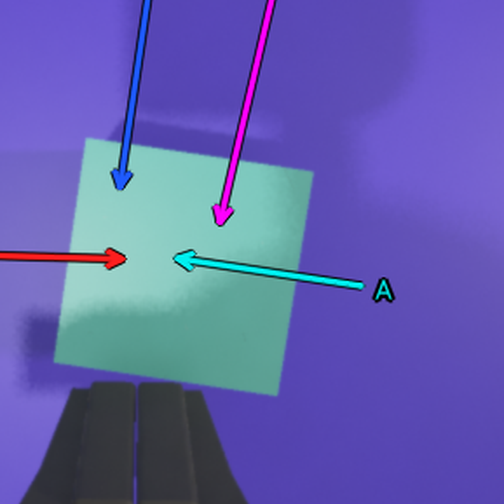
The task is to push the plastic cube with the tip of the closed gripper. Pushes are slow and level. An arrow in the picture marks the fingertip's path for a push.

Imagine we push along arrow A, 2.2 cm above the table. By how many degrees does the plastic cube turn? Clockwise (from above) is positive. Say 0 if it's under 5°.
0

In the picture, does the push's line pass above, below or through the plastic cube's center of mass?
Through it

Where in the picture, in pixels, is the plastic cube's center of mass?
[176, 255]

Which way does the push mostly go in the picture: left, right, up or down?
left

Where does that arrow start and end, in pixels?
From [361, 285] to [177, 258]
